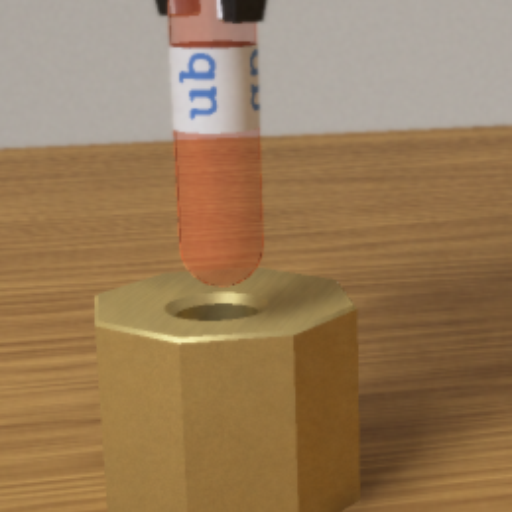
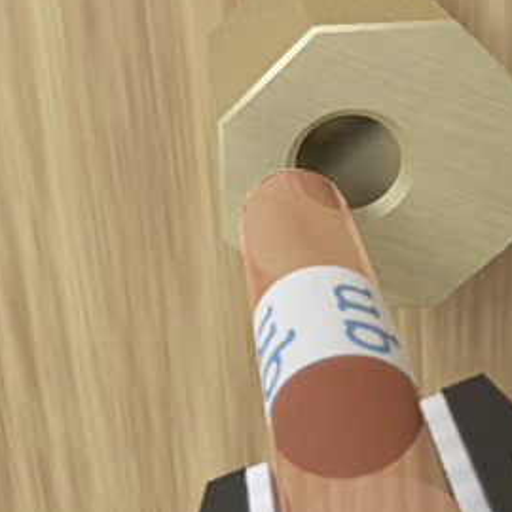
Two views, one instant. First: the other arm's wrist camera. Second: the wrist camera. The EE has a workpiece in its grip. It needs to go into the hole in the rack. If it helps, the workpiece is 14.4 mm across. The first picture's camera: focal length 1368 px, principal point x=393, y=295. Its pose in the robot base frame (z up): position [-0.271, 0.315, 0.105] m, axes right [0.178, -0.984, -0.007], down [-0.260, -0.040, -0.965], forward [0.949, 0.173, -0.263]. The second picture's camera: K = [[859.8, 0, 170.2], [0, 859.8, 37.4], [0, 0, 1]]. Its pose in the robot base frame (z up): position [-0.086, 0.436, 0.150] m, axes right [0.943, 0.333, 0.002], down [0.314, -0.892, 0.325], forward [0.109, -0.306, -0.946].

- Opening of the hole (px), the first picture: x=217, y=306
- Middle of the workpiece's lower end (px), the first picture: x=223, y=285
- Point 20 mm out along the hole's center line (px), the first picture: x=212, y=197
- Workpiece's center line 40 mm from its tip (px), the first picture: x=213, y=51
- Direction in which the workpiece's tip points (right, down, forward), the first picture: [0.01, 0.96, 0.26]
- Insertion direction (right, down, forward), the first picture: [0.01, 0.96, 0.26]
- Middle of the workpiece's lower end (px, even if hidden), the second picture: x=288, y=196
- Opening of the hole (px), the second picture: x=350, y=168
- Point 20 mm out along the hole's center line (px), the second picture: x=382, y=244
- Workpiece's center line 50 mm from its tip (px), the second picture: x=366, y=496
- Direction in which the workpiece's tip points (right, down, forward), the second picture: [0.00, -0.32, 0.95]
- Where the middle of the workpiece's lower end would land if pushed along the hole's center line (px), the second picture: x=282, y=174
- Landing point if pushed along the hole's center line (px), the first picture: x=224, y=320
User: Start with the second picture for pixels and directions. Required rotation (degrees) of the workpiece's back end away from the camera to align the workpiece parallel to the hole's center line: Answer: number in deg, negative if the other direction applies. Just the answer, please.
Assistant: 0
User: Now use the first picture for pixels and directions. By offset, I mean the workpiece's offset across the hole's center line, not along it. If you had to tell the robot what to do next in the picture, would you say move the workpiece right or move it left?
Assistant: I'd say move it left.
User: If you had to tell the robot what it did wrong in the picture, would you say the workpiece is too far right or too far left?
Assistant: I'd say it's too far right.
